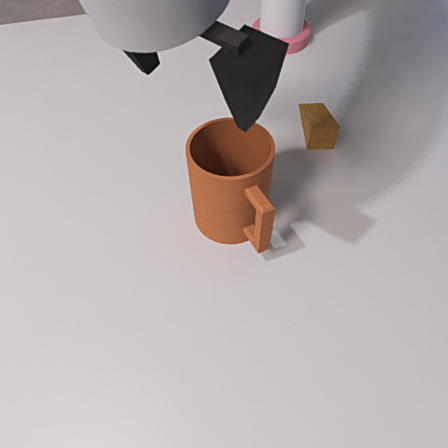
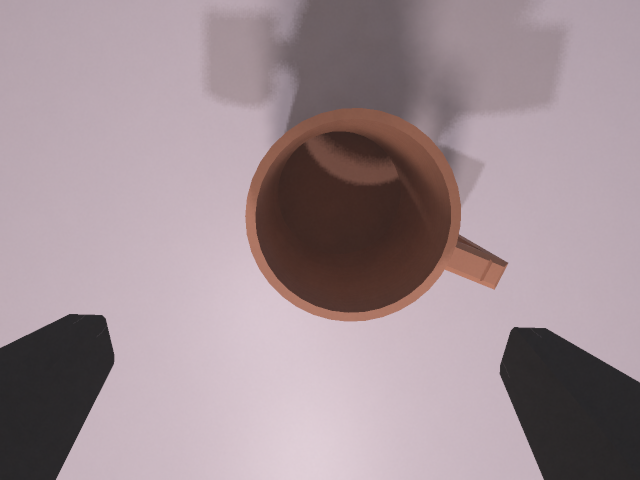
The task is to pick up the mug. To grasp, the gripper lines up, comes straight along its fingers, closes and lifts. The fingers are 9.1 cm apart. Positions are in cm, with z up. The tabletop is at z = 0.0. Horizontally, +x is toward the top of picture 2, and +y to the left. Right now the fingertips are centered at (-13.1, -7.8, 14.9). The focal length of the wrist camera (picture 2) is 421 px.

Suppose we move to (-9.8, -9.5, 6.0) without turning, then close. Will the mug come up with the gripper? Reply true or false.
true

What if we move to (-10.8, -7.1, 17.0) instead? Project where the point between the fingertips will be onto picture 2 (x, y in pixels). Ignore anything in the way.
(264, 273)
